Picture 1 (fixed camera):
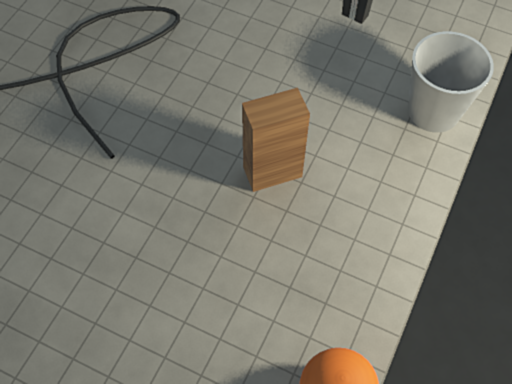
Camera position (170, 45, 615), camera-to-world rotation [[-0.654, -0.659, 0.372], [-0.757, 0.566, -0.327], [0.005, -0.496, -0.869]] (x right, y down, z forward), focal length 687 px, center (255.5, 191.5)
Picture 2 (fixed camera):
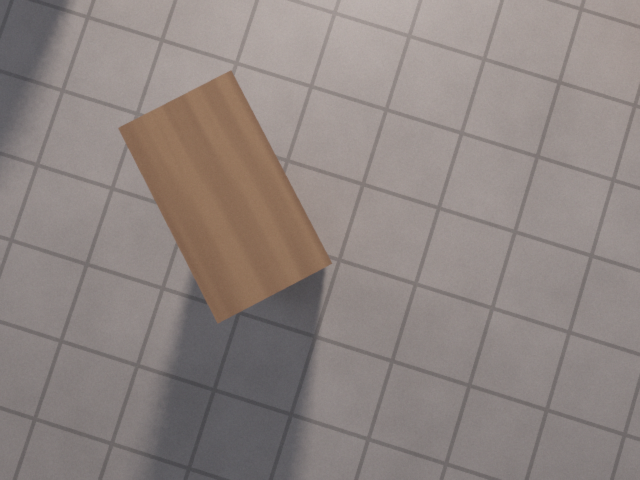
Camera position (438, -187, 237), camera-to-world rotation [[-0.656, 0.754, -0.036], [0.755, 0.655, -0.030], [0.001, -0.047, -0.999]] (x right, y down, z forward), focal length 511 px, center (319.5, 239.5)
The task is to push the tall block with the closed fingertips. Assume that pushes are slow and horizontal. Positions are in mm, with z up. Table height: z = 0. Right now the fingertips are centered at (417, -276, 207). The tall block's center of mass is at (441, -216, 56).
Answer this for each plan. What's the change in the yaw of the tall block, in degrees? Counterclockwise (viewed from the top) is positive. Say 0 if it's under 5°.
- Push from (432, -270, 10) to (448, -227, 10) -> 36
